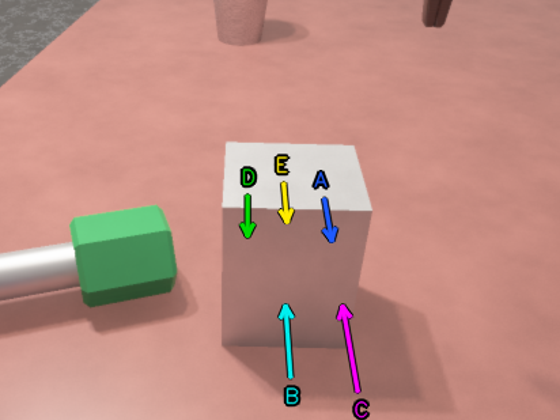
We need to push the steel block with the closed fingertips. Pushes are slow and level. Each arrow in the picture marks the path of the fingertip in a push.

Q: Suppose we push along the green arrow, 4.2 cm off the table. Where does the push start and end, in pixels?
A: From (247, 196) to (247, 235)

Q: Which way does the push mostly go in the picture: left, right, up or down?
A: down

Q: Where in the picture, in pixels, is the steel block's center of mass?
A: (286, 246)

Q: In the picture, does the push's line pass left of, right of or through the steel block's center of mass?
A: Left of it

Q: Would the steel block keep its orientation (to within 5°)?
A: No.
